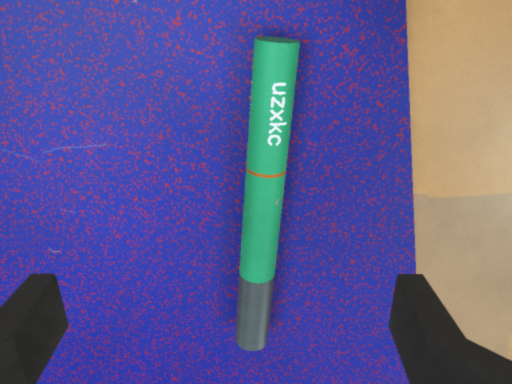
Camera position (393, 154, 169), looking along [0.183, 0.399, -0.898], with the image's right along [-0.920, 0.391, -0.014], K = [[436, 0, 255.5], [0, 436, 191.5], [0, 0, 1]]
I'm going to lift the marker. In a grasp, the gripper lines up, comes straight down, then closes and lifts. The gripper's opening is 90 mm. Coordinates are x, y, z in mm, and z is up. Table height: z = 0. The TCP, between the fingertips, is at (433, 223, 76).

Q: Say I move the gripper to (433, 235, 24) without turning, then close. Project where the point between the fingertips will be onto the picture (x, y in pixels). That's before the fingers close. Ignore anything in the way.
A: (246, 236)

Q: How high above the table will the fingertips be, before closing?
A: 24 mm

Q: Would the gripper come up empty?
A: Yes
